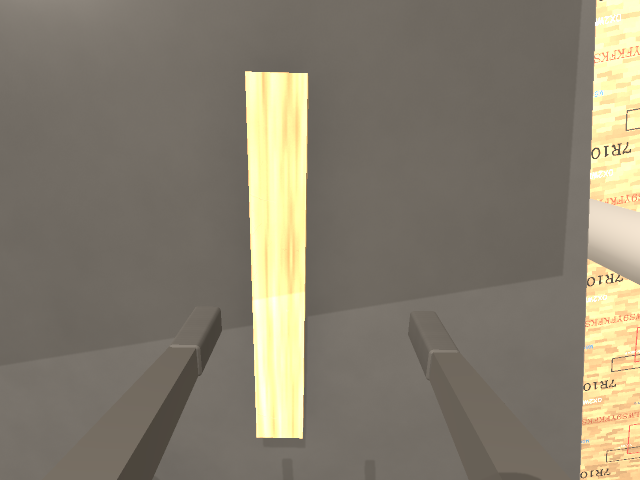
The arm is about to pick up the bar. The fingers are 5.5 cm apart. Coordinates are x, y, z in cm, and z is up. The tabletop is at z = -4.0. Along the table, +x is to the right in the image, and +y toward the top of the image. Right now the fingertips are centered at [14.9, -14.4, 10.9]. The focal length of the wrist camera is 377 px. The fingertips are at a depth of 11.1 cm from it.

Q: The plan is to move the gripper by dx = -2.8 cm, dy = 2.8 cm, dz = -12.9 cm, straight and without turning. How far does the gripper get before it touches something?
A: All the way
